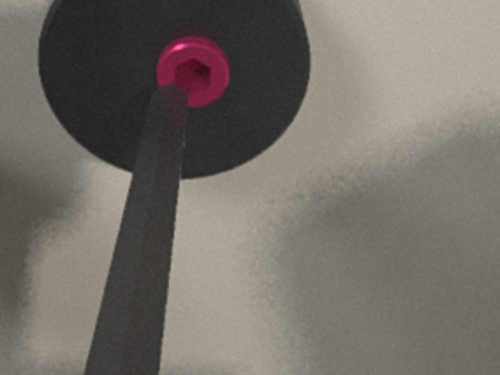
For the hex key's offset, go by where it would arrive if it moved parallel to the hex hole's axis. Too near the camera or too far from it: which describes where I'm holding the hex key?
Too far from it.
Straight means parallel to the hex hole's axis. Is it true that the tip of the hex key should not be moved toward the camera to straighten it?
No
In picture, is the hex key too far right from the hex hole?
No
